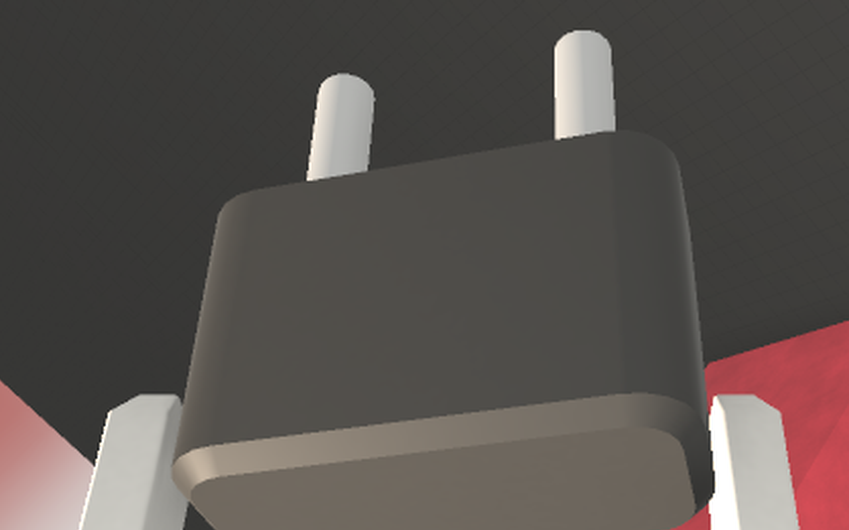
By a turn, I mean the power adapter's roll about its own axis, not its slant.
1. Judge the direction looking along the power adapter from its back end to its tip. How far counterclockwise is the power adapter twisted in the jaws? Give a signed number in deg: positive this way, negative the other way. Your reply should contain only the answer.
13

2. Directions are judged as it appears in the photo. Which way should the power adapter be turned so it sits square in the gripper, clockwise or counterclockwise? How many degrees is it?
clockwise, 13°
